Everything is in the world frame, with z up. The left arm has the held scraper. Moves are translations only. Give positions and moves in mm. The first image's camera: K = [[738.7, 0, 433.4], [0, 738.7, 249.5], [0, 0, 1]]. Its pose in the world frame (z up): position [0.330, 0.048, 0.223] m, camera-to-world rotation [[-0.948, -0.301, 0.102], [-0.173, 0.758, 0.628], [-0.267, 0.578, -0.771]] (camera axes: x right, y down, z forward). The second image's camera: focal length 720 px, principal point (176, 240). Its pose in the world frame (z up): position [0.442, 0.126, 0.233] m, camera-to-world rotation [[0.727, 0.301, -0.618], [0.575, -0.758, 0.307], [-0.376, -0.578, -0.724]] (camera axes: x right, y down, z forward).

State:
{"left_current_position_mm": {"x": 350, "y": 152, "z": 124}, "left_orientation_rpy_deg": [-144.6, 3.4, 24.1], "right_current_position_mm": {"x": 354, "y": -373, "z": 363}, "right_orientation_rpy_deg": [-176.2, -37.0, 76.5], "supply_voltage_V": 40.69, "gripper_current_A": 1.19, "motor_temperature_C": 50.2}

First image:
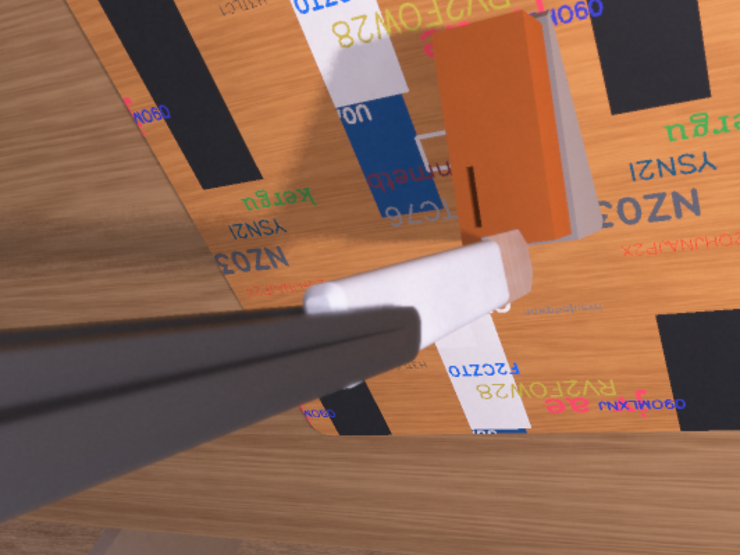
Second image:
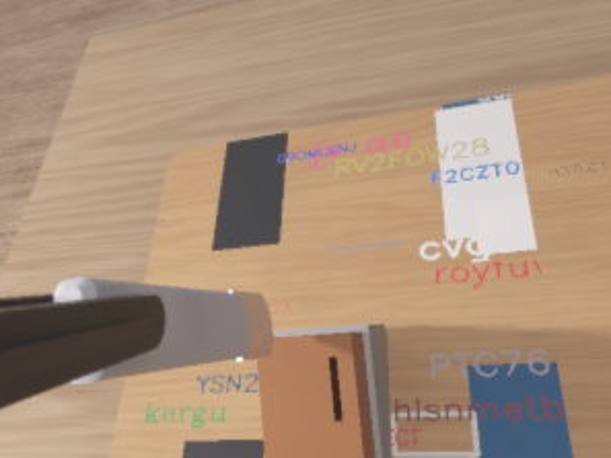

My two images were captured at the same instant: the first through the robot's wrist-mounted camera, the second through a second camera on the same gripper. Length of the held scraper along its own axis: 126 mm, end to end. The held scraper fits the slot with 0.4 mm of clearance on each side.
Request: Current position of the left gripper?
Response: {"x": 350, "y": 152, "z": 124}
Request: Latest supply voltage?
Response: 40.69 V
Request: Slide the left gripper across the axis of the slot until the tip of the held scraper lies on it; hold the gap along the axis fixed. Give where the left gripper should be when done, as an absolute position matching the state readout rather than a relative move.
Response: {"x": 376, "y": 144, "z": 113}
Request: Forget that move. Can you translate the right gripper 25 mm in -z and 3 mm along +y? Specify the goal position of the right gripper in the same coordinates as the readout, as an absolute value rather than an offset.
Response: {"x": 354, "y": -370, "z": 338}
